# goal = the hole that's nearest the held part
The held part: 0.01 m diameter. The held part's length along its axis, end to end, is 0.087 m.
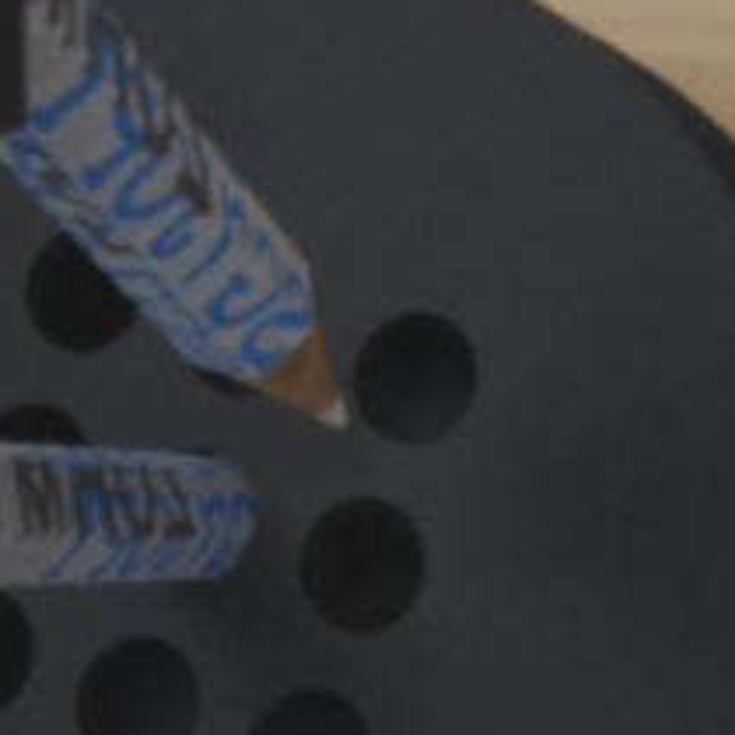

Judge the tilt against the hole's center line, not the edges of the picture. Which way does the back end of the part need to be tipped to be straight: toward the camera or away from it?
The back end needs to be tipped toward the camera.

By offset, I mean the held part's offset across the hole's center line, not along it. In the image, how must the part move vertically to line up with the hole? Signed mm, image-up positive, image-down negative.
+3.9 mm

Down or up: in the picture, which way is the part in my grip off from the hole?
down

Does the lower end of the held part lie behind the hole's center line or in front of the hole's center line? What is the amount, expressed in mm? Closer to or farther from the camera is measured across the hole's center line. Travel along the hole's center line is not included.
0.9 mm in front

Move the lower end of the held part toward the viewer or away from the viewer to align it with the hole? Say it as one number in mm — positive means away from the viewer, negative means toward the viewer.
0.9

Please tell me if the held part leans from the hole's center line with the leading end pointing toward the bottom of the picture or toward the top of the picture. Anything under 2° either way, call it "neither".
Down

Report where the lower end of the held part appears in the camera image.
(340, 420)

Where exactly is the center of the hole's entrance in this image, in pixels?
(414, 378)

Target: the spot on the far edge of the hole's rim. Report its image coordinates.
(352, 370)

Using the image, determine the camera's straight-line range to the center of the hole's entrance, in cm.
22.7 cm

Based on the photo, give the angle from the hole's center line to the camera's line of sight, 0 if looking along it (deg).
20

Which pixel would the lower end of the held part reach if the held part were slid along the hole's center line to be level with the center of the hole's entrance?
(416, 428)
